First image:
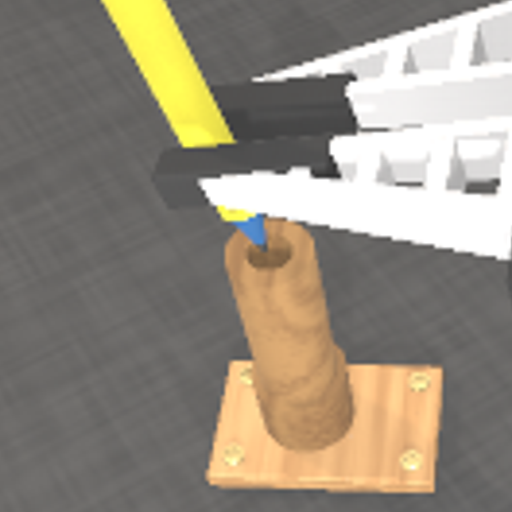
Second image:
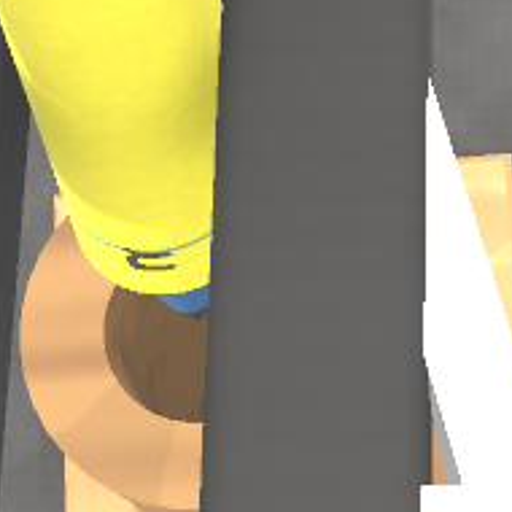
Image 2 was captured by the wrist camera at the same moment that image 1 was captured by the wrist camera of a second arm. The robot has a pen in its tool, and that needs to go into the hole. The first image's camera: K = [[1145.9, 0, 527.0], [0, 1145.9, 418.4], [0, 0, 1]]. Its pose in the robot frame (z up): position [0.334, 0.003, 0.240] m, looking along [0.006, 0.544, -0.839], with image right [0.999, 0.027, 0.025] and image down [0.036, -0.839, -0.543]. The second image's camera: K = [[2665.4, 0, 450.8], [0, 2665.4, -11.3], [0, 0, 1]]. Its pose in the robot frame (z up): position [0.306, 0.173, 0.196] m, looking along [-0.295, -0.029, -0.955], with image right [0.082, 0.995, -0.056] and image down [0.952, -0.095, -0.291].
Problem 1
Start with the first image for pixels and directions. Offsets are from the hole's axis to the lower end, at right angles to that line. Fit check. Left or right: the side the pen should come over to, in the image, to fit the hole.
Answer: Right
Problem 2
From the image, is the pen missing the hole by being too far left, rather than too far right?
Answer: Yes
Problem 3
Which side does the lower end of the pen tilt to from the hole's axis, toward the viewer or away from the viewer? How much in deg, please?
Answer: 7° toward
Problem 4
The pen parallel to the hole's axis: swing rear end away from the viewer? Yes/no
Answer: no
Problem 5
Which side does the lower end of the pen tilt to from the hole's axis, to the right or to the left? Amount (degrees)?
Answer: 11° right
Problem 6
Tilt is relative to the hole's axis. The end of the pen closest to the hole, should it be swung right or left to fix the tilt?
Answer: It should be swung left.
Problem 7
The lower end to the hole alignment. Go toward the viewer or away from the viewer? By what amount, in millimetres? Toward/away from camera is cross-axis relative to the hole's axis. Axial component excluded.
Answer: 0.2 mm toward
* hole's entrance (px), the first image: (269, 252)
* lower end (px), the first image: (265, 251)
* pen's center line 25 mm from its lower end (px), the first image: (215, 156)
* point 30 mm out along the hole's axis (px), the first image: (241, 140)
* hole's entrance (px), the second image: (197, 327)
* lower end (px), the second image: (196, 312)
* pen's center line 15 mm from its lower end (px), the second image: (161, 184)
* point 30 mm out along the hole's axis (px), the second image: (85, 197)
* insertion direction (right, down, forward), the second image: [0.06, 0.29, 0.96]
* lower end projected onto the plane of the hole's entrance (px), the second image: (197, 313)
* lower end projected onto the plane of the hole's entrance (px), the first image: (266, 252)
